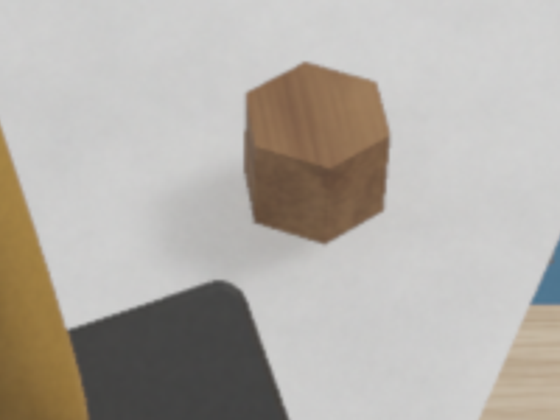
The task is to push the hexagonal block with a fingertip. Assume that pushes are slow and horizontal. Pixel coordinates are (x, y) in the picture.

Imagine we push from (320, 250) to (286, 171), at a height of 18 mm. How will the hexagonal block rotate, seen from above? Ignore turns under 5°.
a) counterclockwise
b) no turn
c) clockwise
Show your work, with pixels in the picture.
In the picture, it goes mostly up.
The center of mass is at (315, 152). Projected to the push's height, it's at (316, 137).
The push's line passes left of the center of mass.
Pushing up, left of the center of mass, turns it clockwise.
Answer: c
